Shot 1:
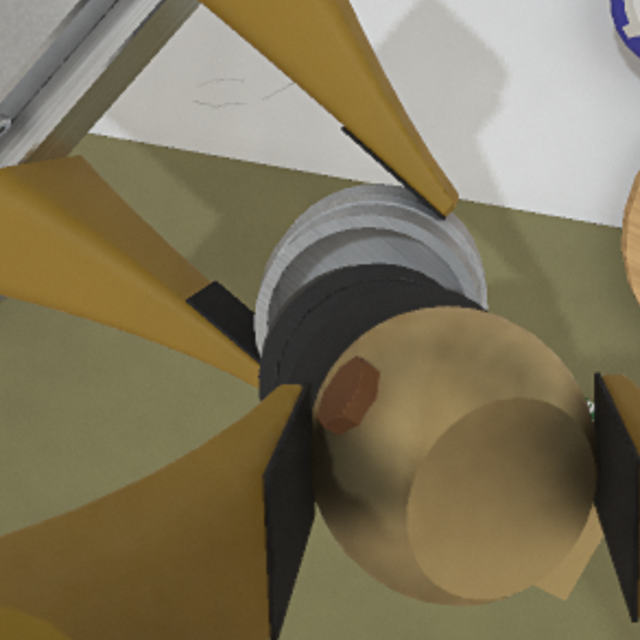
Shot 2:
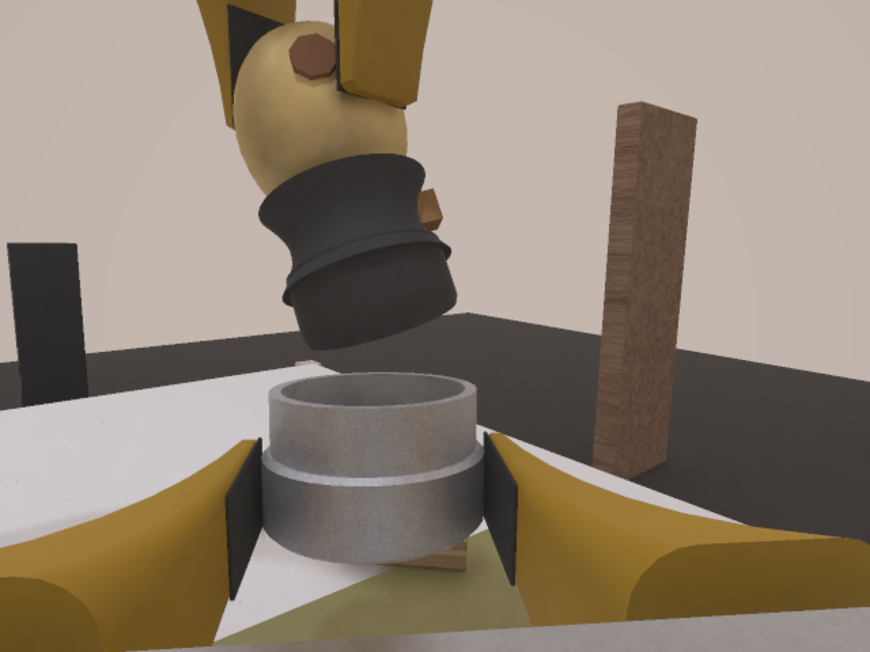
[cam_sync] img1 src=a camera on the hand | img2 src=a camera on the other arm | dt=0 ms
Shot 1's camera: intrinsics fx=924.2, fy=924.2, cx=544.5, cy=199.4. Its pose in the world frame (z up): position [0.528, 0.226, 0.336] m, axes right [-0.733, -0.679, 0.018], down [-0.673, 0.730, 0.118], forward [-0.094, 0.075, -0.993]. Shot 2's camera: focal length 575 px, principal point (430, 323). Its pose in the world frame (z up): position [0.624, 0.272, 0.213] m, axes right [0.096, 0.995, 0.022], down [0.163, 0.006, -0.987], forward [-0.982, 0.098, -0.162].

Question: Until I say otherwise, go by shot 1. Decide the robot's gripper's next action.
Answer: Tilt the held part's back end 20° left and 9° away from the camera, pivoting on its tip. Move the held part 0.0016 m toward the camera. Then push it straight in.
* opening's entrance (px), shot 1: (369, 325)
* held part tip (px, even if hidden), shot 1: (355, 355)
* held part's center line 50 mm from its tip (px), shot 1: (483, 477)
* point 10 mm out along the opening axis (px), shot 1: (363, 344)
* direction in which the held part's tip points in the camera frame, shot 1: [-0.46, -0.11, 0.88]
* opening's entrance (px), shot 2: (374, 387)
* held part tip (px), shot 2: (383, 326)
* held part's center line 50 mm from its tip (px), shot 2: (309, 85)
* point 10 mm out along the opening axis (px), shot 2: (373, 333)
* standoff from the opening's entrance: 0.0113 m
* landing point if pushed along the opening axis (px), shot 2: (384, 387)
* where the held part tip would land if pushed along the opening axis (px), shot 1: (362, 332)

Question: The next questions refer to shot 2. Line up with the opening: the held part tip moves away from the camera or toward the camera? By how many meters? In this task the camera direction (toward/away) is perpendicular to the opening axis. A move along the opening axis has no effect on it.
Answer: 0.0000 m
